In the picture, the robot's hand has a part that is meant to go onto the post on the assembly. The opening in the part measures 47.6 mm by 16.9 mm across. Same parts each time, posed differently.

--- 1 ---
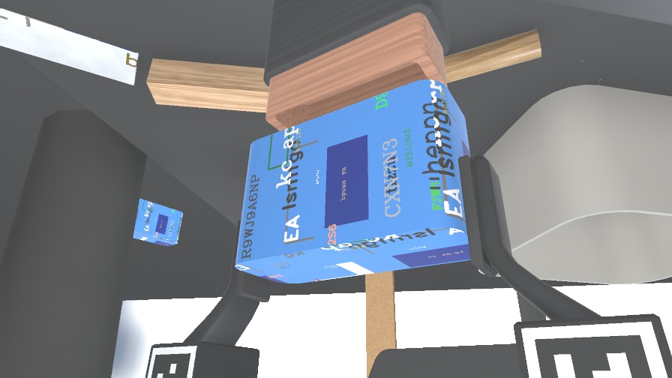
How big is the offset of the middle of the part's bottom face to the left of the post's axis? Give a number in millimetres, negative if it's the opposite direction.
0
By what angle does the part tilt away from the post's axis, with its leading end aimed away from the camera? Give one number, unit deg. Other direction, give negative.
0
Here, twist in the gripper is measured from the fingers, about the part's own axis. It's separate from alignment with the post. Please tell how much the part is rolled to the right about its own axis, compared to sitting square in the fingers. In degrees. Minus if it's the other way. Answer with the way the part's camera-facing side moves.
0
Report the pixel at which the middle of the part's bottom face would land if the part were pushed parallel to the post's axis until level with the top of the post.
[351, 105]

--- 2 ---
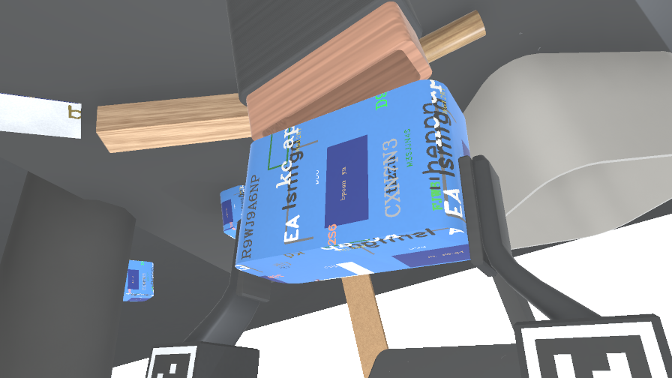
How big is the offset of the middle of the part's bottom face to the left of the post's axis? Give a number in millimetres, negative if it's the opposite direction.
-1
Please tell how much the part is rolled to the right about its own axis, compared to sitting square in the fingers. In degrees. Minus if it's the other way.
0
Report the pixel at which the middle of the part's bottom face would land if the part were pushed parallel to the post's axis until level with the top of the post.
[344, 111]

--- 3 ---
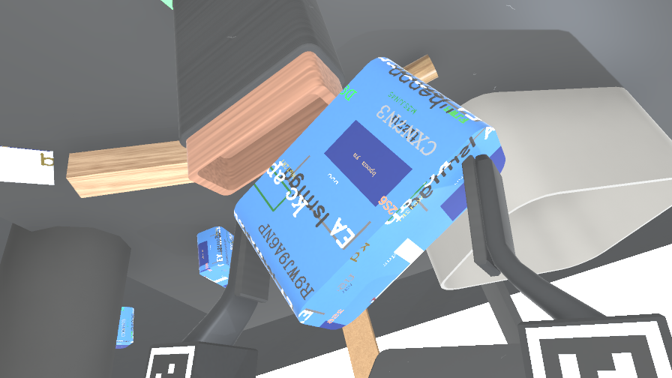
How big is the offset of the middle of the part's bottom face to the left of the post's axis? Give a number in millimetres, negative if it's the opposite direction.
-14
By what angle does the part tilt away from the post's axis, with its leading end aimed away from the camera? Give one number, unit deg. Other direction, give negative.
+9
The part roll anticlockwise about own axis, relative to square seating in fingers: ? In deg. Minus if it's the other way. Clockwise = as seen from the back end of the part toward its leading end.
-5
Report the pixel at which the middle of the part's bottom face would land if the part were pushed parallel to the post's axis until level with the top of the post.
[316, 124]

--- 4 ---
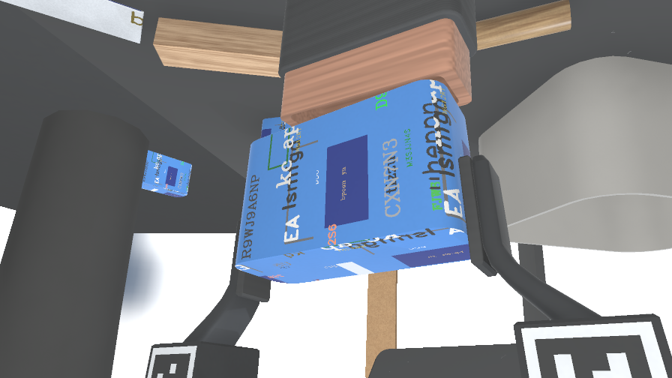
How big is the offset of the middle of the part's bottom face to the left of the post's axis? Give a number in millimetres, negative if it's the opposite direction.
+4
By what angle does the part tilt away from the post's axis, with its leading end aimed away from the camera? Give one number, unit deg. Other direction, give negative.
+8
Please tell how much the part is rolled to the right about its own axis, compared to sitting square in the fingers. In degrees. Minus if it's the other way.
0
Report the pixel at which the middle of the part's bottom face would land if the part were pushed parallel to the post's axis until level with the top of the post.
[352, 112]

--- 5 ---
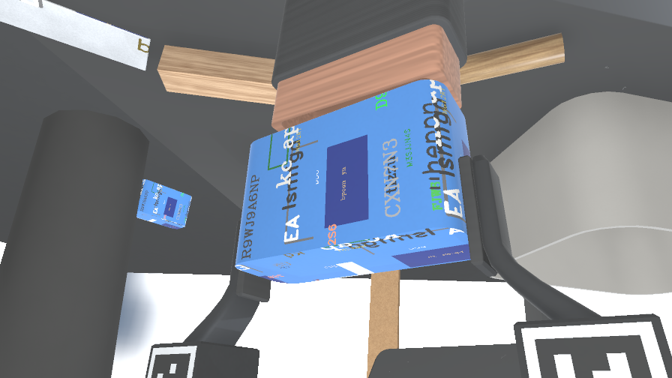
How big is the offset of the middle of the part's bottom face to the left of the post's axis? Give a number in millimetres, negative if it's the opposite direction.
+2
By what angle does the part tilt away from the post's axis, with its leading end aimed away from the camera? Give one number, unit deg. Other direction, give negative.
+2
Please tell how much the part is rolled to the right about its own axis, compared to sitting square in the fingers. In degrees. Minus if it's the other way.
0
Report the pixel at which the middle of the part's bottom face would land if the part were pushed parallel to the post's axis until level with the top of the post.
[352, 120]

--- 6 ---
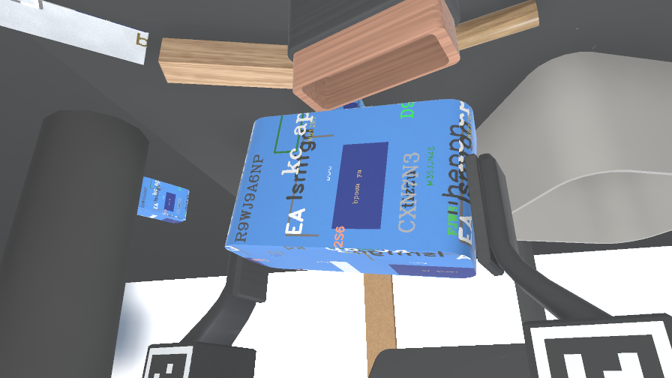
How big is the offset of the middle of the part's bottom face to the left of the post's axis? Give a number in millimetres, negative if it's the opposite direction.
+4
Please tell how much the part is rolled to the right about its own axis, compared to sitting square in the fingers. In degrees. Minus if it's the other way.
+12
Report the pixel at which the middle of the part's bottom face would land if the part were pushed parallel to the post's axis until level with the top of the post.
[357, 58]

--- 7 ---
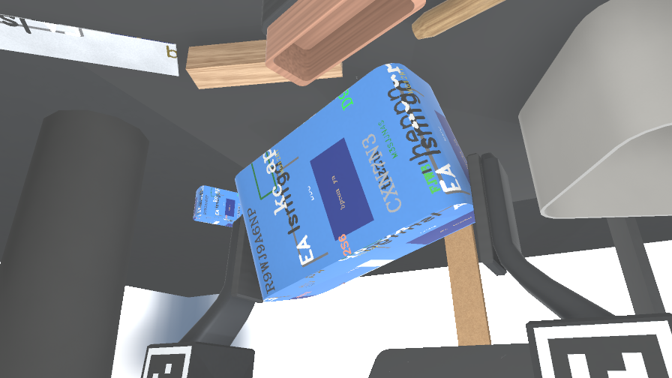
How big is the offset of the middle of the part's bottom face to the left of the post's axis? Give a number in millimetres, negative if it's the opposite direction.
+3
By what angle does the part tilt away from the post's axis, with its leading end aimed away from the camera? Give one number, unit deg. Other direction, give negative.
0
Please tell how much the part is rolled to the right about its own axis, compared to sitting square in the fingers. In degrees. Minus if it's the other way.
-6
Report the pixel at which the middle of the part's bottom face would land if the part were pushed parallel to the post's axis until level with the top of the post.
[325, 45]

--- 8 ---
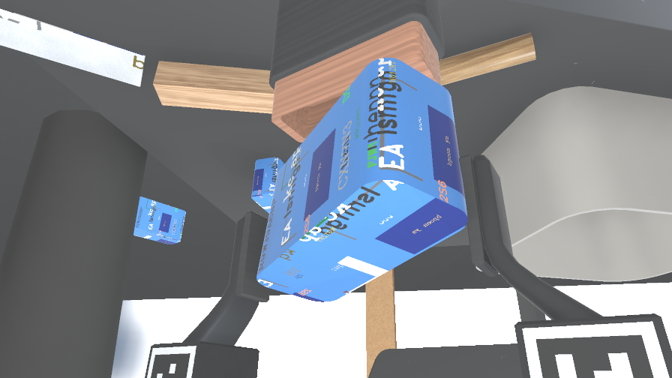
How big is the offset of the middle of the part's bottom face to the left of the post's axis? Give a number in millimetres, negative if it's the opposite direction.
0
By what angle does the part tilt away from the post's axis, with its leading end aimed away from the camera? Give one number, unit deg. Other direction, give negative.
+11
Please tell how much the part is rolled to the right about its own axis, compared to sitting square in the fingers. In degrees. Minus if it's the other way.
-27
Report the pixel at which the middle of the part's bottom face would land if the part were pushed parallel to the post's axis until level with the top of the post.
[353, 101]
